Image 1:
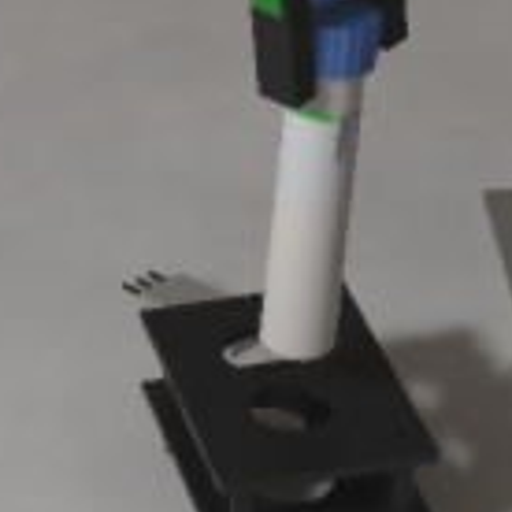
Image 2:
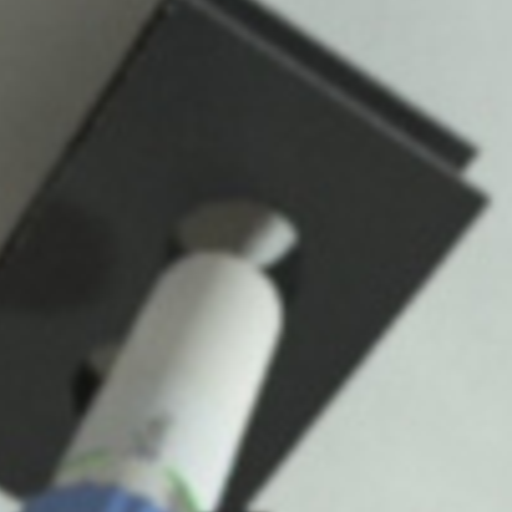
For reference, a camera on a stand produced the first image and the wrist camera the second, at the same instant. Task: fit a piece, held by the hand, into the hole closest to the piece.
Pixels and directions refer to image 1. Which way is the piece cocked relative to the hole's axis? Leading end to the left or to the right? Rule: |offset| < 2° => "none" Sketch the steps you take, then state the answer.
Leading end at (296, 345)
50 mm back along its center line: (324, 90)
If it were straight, that would be at (296, 100)
The difference has a component of 28.8 px to the right
At about 5.73 px/mm, that's 28.8 / 5.73 = 5.0 mm
Its tail end leans asin(5.0 / 50) = 6° that way, so its leading end points to the left
So: left
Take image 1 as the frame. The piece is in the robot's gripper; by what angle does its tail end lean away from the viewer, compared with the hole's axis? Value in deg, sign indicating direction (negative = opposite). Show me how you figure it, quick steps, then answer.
If it were straight, the piece would be seen about 58° from end-on
It's seen about 63° from end-on
Its tail end leans 63 - 58 = 5° away from the viewer, so its leading end points toward the viewer
So: 5
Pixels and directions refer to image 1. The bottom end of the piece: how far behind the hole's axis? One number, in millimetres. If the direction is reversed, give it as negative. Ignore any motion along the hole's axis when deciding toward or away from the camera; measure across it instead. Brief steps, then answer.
Image 1: leading end at (296, 345), hole at (292, 405)
Image 2: leading end at (216, 310), hole at (232, 267)
Let g be the gap along the axis, d the offset away from image 1's camera, and s the offset to the right in image 1
s ≈ 0.9 mm
In image 1 it looks 10.8 mm out along the axis: 0.84 g + 0.54 d = 10.8
In image 2 it looks -1.3 mm across the axis (right is positive): -0.72 d - 0.7 s = -1.3
Solving: g = 12.3 mm, d = 0.9 mm
So: 0.9
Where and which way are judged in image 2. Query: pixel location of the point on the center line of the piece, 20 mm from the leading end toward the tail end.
(181, 389)
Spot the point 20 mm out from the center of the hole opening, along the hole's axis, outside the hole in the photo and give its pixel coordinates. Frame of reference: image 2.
(226, 341)
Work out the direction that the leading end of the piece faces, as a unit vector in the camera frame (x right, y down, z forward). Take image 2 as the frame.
[0.23, -0.50, 0.83]
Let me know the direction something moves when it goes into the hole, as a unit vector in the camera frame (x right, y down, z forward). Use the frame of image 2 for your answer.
[0.09, -0.52, 0.85]
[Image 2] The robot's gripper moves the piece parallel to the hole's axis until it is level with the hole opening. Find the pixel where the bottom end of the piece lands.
(220, 266)
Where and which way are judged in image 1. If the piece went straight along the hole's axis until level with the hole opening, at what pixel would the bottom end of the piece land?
(297, 402)
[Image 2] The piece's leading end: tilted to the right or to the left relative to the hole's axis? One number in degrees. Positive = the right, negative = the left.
8
